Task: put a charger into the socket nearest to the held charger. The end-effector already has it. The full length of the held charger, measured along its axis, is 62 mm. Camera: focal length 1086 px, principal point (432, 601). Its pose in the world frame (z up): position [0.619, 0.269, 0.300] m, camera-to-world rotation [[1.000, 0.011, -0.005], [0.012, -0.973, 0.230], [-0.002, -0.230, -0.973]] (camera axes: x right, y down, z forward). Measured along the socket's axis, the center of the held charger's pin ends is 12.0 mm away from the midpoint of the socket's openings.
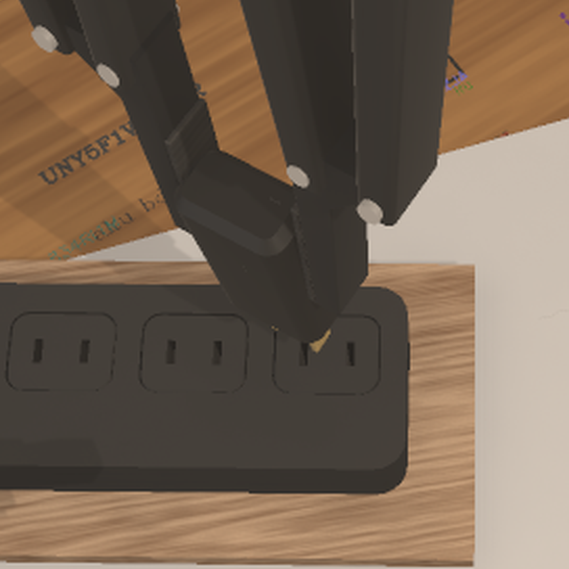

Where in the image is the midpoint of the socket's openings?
(327, 353)

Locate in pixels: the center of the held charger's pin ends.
(301, 331)

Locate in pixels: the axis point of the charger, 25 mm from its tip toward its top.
(279, 284)

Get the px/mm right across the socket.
3.7

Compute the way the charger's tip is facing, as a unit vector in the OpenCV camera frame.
[0.09, 0.21, 0.97]

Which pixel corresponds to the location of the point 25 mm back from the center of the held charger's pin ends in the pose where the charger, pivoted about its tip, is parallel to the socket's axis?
(289, 281)

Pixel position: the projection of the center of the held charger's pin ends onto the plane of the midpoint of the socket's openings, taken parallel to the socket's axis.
(307, 351)

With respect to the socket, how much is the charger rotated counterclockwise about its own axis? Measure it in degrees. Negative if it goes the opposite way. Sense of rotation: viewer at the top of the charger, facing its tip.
-31

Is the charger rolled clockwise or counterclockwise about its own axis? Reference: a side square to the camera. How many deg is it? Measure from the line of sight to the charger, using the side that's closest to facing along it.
34° counterclockwise

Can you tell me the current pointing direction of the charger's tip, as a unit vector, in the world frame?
[0.09, 0.03, -1.00]

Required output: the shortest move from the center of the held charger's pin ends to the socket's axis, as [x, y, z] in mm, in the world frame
[5.5, -0.5, 0.0]

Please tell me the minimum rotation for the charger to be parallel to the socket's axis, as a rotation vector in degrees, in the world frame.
[-1, 5, 0]

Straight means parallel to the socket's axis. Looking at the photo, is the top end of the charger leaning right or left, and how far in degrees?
Left, 5°

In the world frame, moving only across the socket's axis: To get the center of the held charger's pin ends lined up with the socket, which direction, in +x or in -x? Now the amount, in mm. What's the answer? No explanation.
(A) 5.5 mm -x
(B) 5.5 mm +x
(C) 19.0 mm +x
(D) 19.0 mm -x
B

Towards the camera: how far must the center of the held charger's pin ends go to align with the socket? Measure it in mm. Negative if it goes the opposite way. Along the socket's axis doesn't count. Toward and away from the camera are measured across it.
1.8

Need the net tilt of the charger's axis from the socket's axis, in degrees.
5
